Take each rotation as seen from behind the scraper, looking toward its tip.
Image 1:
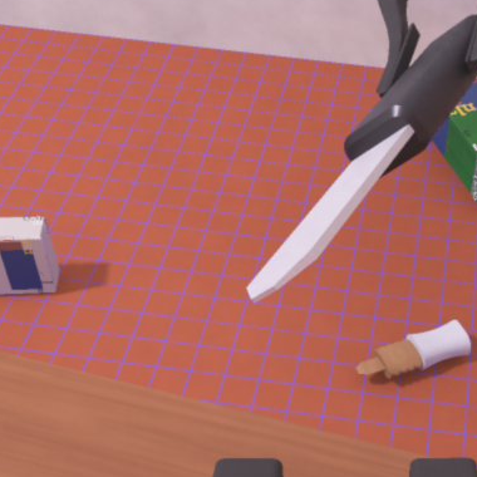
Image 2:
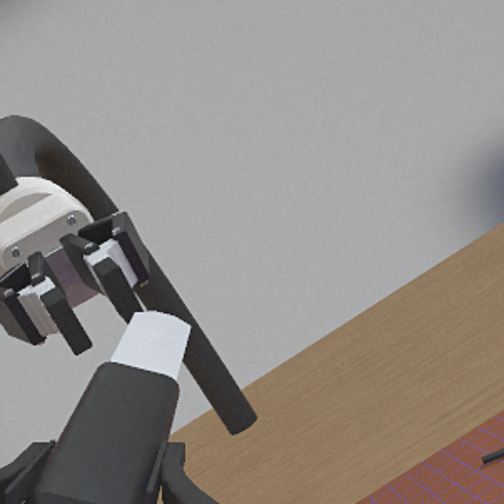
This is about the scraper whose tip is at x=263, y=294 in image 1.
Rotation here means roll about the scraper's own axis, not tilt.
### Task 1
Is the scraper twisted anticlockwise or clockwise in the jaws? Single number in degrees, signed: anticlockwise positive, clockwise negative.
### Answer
-14
